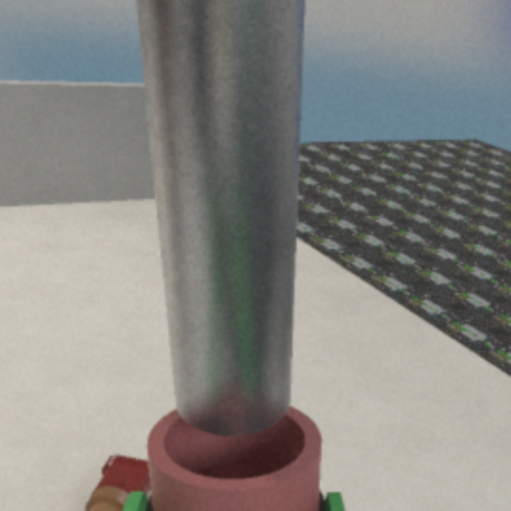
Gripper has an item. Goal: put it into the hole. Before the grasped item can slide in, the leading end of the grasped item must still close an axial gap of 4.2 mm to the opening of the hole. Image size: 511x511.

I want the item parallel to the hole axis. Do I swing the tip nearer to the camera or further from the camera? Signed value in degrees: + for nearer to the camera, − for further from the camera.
10
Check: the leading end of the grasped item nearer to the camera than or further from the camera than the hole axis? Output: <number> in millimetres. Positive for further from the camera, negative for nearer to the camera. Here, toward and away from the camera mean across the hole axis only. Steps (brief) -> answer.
Tip at [233, 397], hole at [234, 438]
Gap along the axis ≈ 4.2 mm
Pushed straight in, it lands at [233, 417]
Its miss has a component of 20.9 px further from the camera
Scale that way ≈ 2.88 px/mm
Offset = 20.9 / 2.88 = 7.3 mm
So: 7.3
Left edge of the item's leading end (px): [175, 399]
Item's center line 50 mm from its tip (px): [224, 115]
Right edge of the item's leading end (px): [290, 396]
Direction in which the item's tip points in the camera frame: [0.00, 0.73, 0.68]
